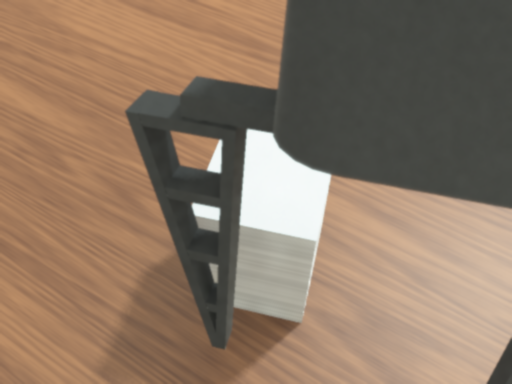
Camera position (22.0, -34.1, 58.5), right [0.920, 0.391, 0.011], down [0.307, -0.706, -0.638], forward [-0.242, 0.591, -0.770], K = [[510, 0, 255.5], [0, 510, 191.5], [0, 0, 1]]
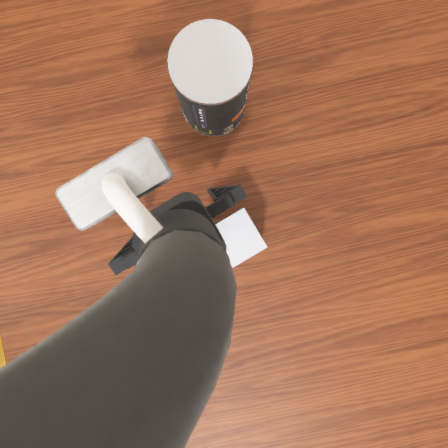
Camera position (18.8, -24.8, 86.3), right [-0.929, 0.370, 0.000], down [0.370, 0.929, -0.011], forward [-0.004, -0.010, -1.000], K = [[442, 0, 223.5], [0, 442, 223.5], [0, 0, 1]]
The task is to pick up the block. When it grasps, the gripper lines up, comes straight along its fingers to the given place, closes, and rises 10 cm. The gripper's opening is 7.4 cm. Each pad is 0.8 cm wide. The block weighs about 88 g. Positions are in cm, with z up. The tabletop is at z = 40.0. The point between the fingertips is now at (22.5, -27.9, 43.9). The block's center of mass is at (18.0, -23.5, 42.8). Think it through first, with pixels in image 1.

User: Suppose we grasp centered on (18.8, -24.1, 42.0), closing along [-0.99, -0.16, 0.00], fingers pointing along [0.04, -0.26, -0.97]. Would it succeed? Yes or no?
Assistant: Open fingertips: (183, 237) and (374, 278)
Their height above the table: 2.0 cm
Way in: clear.
The fingers overlap it by 3.8 cm from their tips.
Width at the pads: 4.0 cm
Once gripped, the pads press on it head-on.
Weight: about 88 g
Center of mass: (265, 226)
The pads can hold that.
Answer: Yes
